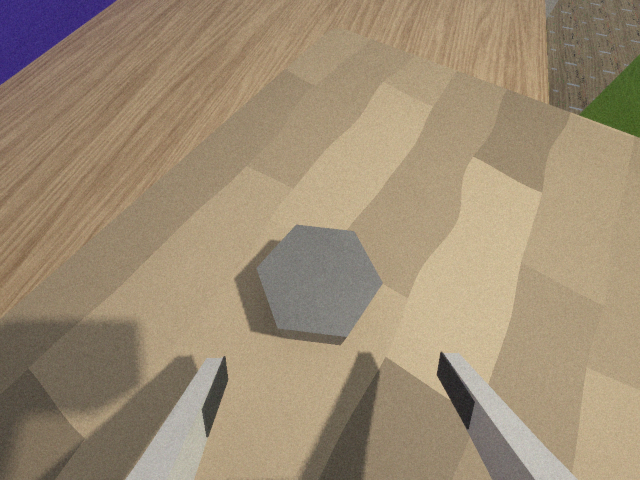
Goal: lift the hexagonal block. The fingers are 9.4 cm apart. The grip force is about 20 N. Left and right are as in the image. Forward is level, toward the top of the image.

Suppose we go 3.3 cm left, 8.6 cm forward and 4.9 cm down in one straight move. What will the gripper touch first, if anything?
The hexagonal block
